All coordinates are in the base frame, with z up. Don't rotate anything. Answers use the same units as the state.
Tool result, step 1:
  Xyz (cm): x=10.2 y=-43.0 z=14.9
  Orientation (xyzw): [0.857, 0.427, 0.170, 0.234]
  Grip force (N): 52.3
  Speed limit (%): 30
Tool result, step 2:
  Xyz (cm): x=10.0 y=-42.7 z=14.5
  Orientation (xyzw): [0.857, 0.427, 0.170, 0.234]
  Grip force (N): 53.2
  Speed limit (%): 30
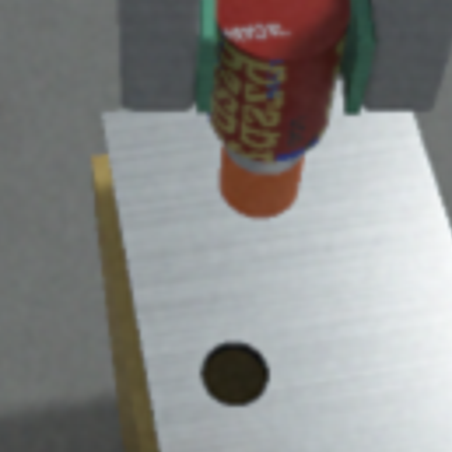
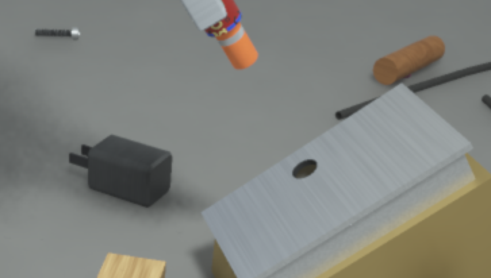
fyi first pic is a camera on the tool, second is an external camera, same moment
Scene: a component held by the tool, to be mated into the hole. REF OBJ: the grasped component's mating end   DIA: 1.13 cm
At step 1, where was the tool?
x=10.2 y=-43.0 z=14.9
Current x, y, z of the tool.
x=10.0 y=-42.7 z=14.5
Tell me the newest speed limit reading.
30%
